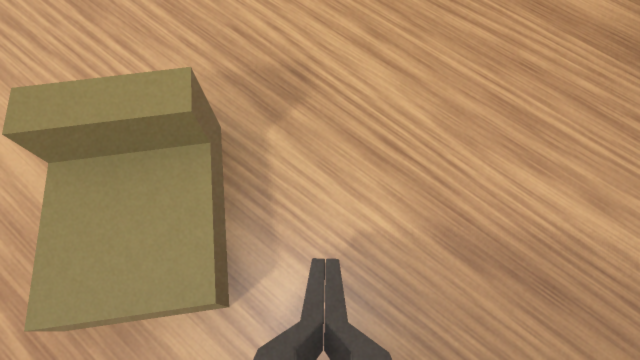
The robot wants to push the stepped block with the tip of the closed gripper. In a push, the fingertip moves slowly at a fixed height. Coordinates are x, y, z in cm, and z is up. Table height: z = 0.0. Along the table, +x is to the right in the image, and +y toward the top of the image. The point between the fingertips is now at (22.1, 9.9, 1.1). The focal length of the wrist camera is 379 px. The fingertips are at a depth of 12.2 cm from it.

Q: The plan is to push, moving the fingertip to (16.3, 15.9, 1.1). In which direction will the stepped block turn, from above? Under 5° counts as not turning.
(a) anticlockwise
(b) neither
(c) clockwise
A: a

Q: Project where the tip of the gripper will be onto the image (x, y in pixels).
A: (173, 113)
